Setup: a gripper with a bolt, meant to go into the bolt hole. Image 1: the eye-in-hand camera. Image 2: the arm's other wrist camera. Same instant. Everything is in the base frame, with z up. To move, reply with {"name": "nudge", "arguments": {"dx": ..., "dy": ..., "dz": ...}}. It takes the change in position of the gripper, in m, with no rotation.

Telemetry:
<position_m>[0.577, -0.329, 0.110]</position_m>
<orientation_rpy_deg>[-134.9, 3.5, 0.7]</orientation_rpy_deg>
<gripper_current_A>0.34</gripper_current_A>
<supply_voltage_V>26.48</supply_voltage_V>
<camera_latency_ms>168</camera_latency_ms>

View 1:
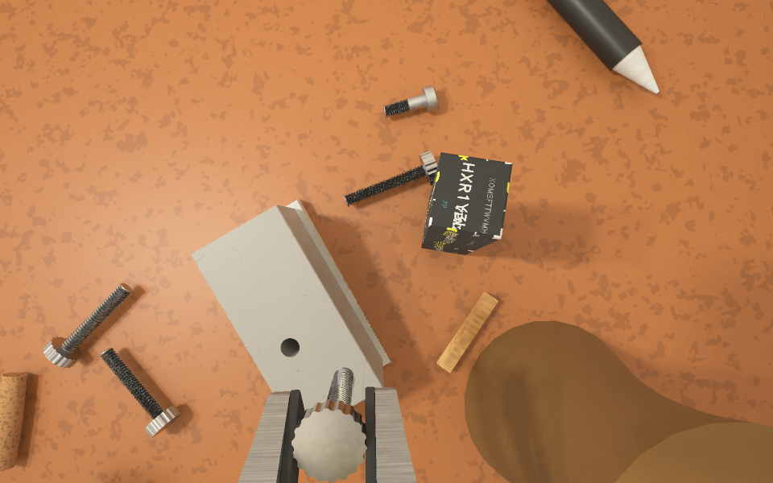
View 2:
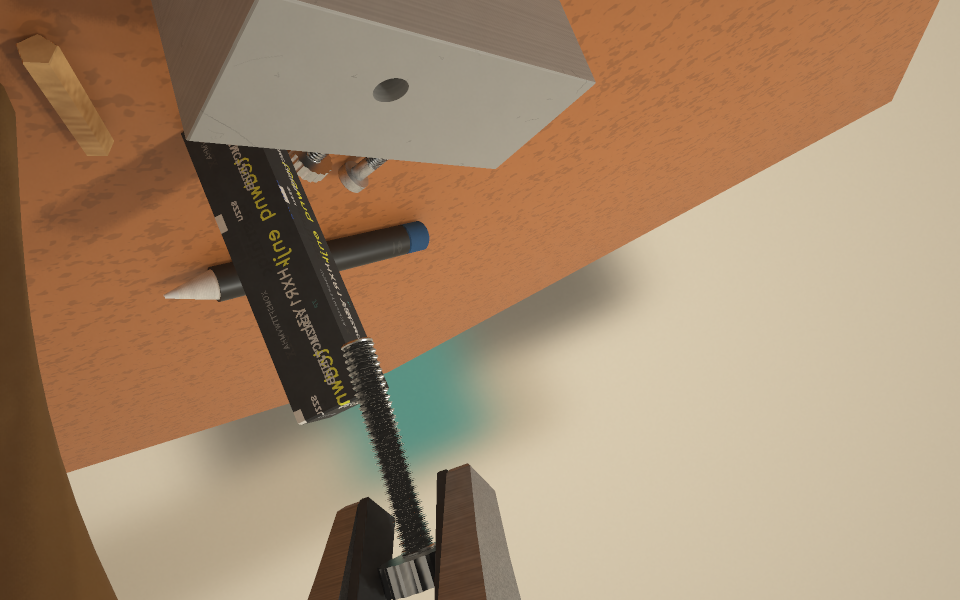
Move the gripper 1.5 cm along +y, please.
{"name": "nudge", "arguments": {"dx": 0.000, "dy": 0.015, "dz": 0.000}}
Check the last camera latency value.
168 ms
